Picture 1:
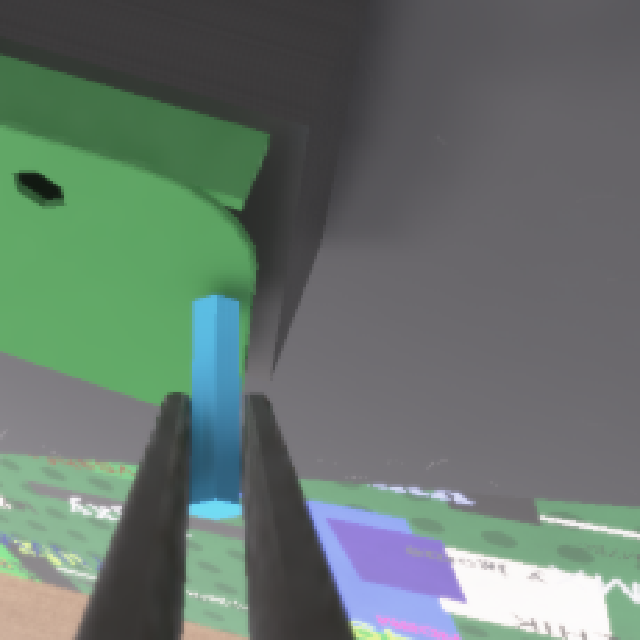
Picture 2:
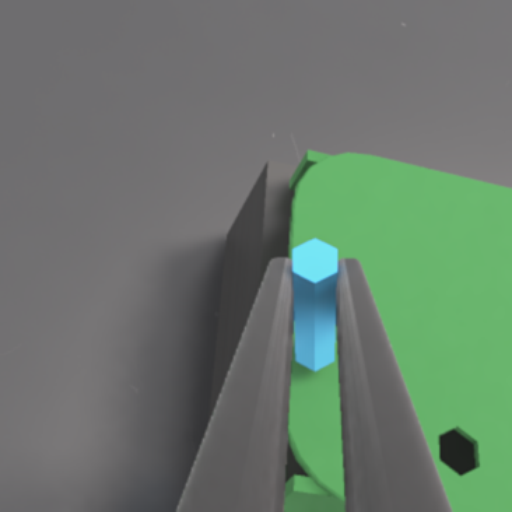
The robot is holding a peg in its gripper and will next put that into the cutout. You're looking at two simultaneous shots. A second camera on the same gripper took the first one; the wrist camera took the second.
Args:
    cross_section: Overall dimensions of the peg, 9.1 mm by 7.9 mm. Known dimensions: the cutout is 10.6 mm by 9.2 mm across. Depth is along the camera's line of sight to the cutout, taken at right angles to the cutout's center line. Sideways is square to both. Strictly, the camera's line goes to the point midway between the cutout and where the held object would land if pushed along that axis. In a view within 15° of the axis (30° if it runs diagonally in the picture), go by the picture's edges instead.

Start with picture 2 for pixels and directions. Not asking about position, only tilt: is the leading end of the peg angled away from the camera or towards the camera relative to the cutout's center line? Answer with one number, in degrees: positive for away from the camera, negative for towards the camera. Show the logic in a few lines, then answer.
Leading end at (314, 350)
30 mm back along its center line: (315, 278)
If it were straight, that would be at (369, 286)
The difference has a component of 30.4 px towards the camera
At about 4.52 px/mm, that's 30.4 / 4.52 = 6.7 mm
Its rear end leans asin(6.7 / 30) = 13° that way, so its leading end points away from the camera
=> +13
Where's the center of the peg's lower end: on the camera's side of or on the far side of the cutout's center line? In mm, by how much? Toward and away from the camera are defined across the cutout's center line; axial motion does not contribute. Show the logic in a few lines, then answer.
Picture 2: leading end at (314, 350), cutout at (459, 450)
Picture 1: leading end at (216, 307), cutout at (39, 189)
Let g be the gap along the axis, d the offset away from picture 2's camera, and s the offset downward in picture 2
s ≈ -34.3 mm
In picture 2 it looks -13.3 mm out along the axis: 0.55 g + 0.83 d + 0.12 s = -13.3
In picture 1 it looks 3.1 mm out along the axis: 0.87 g + 0.46 d - 0.19 s = 3.1
Solving: g = 3.0 mm, d = -13.0 mm
=> camera's side, 13.0 mm
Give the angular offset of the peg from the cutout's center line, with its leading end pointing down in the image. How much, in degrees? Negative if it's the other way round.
+15
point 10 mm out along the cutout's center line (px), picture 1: (13, 235)
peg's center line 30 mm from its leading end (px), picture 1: (216, 471)
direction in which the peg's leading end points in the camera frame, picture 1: [0.01, -0.85, 0.53]
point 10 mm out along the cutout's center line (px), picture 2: (481, 435)
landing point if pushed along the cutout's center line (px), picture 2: (310, 355)
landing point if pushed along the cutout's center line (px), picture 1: (221, 294)
